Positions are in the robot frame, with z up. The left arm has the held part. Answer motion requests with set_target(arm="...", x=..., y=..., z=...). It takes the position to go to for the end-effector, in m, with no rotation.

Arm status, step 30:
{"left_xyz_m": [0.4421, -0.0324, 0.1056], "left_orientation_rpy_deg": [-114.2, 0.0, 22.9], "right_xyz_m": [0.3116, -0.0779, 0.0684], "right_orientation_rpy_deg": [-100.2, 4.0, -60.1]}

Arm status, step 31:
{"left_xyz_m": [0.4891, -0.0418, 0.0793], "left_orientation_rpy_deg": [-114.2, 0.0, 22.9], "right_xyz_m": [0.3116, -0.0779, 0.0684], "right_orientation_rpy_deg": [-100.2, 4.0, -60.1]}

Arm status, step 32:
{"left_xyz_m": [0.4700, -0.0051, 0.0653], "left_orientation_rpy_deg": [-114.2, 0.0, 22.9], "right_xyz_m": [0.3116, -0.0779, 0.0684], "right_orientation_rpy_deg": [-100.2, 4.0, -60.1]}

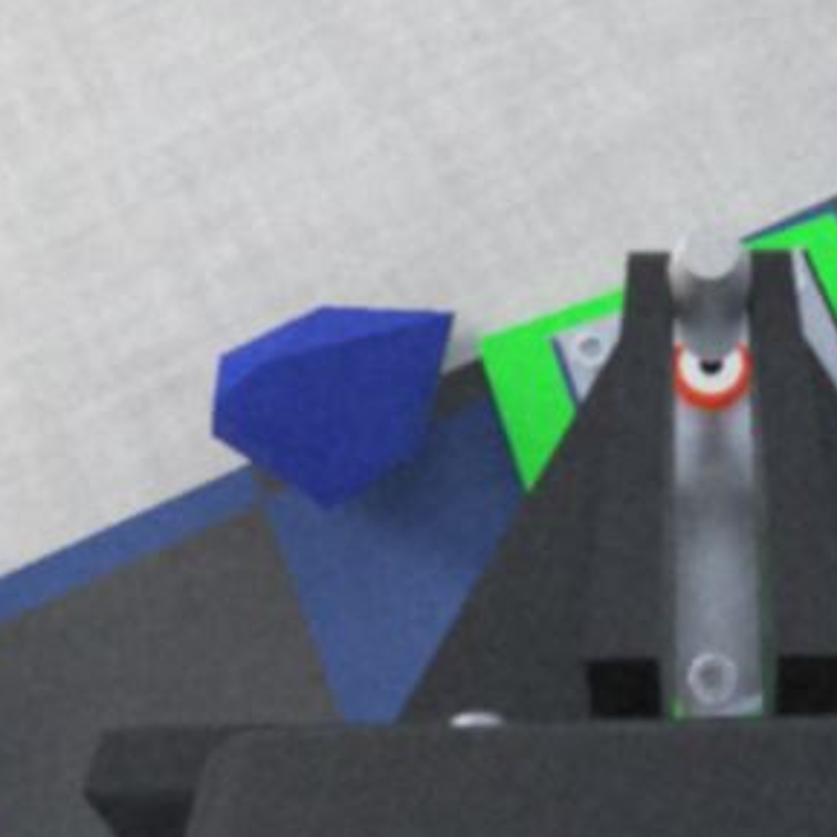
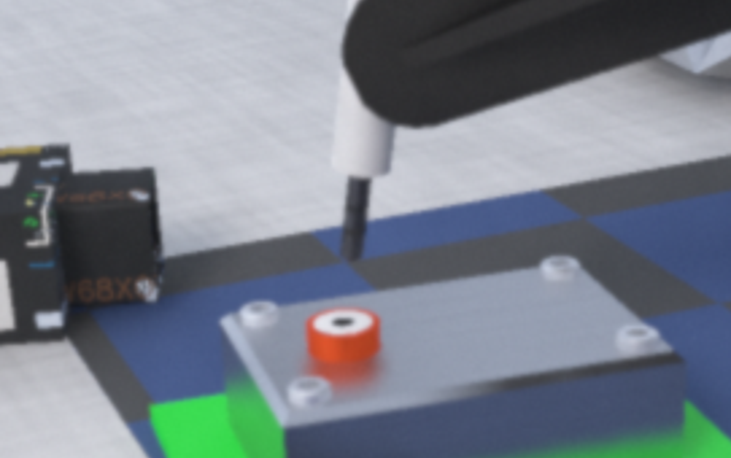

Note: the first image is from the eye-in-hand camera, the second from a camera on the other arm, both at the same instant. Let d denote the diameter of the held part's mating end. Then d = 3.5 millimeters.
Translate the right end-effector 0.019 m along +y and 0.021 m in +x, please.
set_target(arm="right", x=0.3326, y=-0.0589, z=0.0684)
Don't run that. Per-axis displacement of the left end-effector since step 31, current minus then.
[-0.0191, 0.0367, -0.0140]
